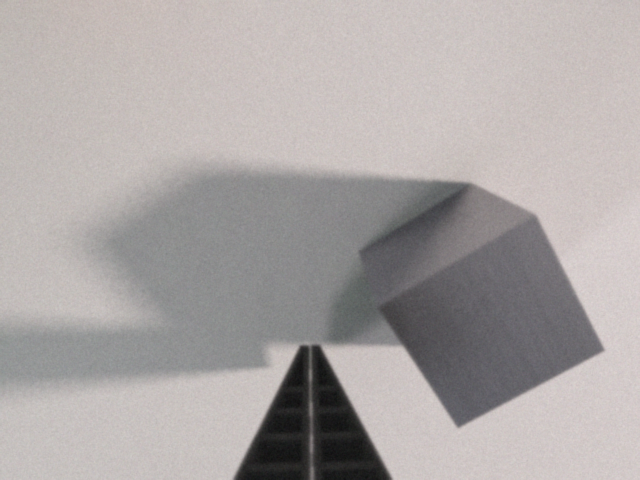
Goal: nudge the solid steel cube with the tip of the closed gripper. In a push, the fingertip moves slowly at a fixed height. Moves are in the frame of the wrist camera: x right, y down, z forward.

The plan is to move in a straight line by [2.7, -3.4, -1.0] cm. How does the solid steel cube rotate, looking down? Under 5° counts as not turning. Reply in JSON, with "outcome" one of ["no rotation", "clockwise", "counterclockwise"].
{"outcome": "clockwise"}

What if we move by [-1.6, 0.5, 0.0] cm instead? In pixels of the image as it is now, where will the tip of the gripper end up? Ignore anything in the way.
[256, 381]

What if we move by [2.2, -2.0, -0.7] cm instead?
[387, 298]

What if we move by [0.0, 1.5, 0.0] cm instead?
[310, 413]
